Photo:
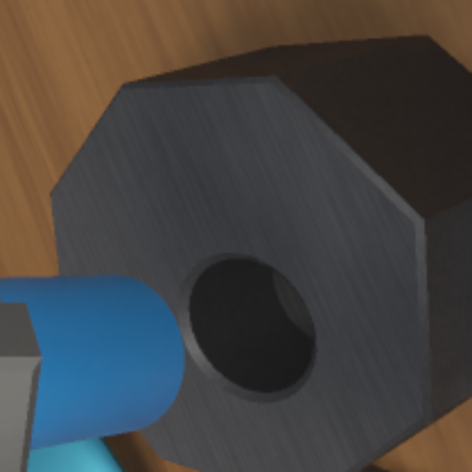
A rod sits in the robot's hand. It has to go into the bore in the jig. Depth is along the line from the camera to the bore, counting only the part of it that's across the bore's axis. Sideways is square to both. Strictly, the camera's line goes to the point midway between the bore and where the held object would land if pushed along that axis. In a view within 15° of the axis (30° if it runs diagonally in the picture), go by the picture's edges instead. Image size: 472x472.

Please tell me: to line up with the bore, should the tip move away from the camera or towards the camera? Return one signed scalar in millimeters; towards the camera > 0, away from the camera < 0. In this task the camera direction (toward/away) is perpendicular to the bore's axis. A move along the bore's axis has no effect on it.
-16.1

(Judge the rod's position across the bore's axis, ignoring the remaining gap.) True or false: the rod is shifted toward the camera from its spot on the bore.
True

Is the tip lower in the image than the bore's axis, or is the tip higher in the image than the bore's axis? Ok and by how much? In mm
5.7 mm higher

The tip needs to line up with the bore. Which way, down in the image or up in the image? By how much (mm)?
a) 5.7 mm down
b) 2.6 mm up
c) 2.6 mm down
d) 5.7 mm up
a

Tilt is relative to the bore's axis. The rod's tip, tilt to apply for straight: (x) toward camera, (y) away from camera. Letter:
x

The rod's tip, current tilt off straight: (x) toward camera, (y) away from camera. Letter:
y

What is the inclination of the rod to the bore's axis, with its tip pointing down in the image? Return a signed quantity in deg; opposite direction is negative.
10

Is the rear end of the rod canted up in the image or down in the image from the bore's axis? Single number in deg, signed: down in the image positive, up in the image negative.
-10
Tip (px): [113, 352]
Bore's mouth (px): [242, 328]
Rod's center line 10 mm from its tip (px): [76, 356]
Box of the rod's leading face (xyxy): [51, 275, 184, 431]
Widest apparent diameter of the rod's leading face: 158 px
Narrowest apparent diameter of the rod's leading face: 131 px
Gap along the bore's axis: 49.6 mm
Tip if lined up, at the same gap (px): [72, 408]
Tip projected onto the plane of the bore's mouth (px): [289, 274]
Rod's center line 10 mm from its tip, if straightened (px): [72, 371]
